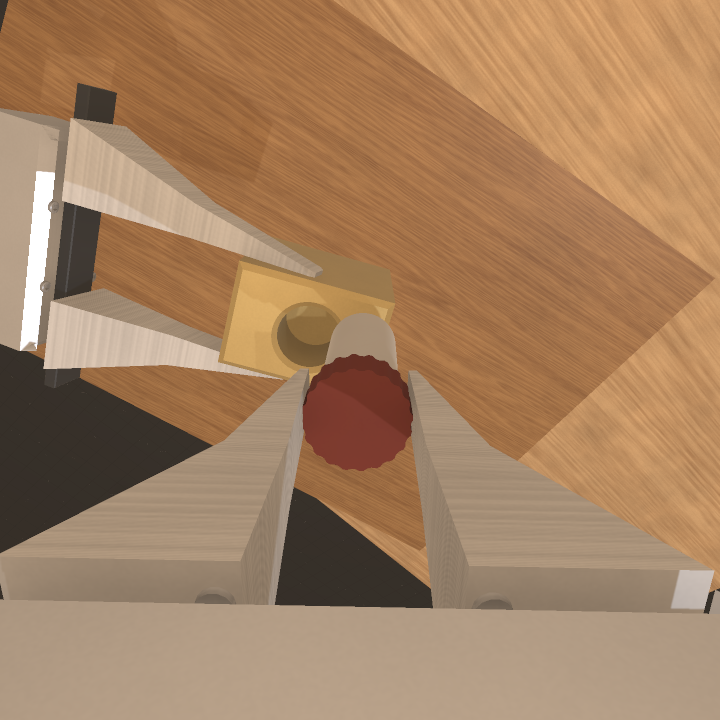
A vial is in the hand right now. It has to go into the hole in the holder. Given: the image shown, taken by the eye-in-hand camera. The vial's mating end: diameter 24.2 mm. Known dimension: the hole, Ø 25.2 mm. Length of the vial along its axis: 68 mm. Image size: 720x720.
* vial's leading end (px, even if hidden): (363, 343)
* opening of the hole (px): (308, 338)
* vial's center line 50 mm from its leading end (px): (358, 395)
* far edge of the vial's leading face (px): (357, 370)
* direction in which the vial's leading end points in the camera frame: [0.03, -0.33, 0.94]
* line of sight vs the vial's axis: 18°
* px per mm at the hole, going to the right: 2.6
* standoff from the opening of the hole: 9.2 mm
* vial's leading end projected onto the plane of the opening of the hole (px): (363, 336)
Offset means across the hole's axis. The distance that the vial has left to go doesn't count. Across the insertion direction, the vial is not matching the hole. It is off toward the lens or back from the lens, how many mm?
Toward the lens, 4.8 mm.
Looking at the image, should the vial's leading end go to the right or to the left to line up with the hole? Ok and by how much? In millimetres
left, 20.9 mm
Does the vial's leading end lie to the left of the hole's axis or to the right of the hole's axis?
right
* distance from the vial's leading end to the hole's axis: 21.4 mm
